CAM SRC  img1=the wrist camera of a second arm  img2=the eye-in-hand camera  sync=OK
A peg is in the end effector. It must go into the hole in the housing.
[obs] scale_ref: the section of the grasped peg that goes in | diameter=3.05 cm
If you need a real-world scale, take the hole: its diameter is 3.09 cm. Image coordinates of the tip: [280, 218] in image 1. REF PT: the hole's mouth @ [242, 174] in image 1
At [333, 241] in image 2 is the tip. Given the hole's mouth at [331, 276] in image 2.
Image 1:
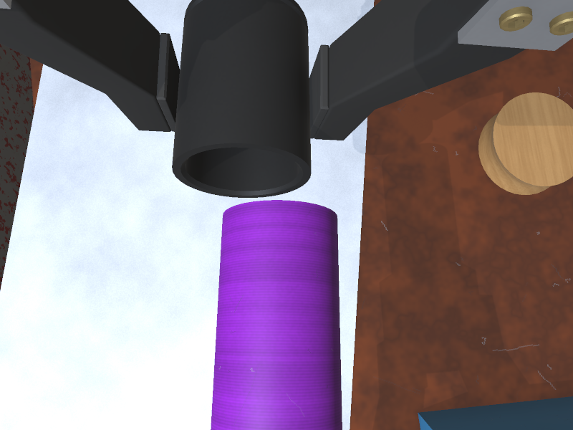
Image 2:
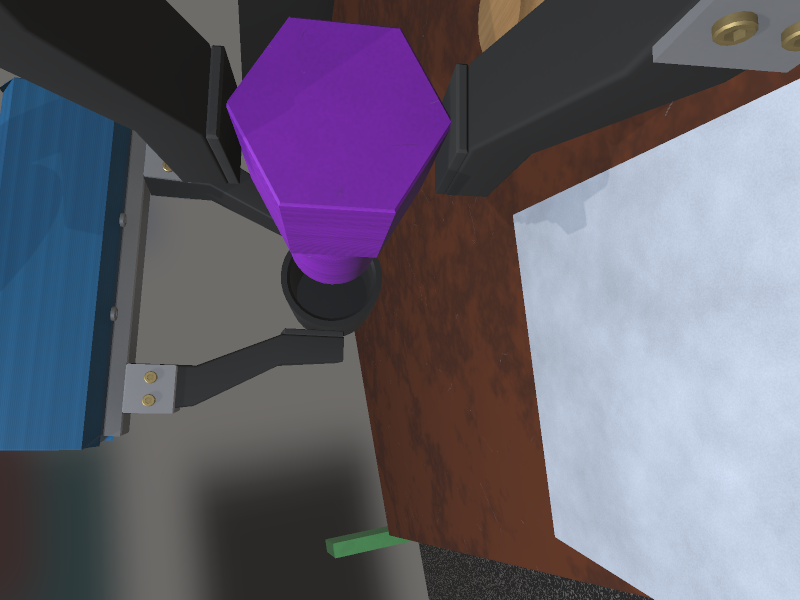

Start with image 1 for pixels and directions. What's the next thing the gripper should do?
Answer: Shift the peg 10.3 mm left and 0.6 mm towards the camera. Then guide it straight in.

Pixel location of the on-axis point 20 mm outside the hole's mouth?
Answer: [240, 246]

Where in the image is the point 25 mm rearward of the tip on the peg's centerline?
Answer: [278, 313]

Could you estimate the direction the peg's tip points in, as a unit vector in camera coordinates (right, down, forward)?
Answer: [0.01, -0.96, 0.28]

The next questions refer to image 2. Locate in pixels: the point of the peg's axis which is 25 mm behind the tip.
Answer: [334, 223]

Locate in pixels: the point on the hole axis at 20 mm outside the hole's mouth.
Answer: [331, 265]

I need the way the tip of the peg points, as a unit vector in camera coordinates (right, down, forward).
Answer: [-0.13, 0.13, 0.98]

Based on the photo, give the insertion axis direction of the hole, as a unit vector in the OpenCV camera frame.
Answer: [-0.11, 0.14, 0.98]

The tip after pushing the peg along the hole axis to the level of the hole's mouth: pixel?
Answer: [333, 249]

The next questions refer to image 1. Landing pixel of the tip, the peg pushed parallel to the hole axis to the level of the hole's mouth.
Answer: [280, 176]
